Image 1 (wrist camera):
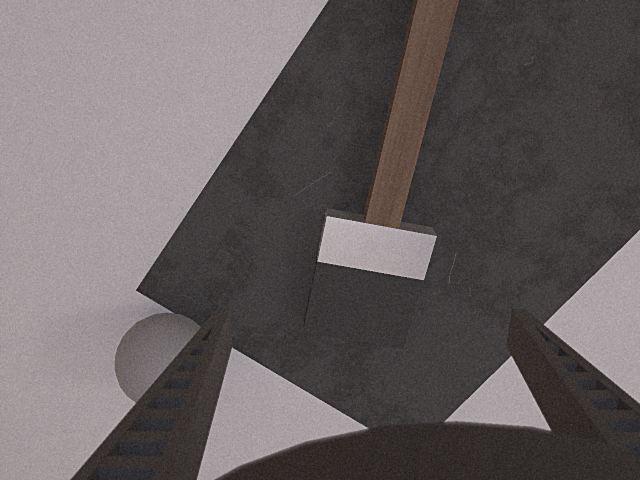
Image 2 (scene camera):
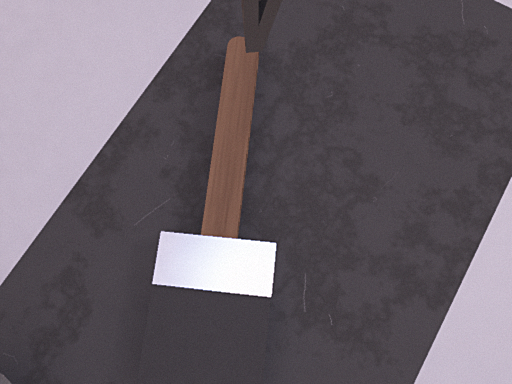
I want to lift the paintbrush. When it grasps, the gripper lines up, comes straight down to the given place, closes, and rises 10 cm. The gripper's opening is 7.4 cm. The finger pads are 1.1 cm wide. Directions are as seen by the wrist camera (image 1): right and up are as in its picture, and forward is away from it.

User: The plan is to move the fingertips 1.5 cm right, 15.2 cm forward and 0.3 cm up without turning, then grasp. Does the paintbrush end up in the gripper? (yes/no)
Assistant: yes

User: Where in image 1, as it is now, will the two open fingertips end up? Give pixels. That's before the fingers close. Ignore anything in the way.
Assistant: (304, 277) and (438, 277)

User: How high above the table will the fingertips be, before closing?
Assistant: 0.6 cm

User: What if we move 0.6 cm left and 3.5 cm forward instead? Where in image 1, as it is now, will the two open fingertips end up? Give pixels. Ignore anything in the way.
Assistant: (229, 309) and (452, 310)

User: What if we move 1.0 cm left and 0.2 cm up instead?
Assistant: (192, 321) and (470, 321)
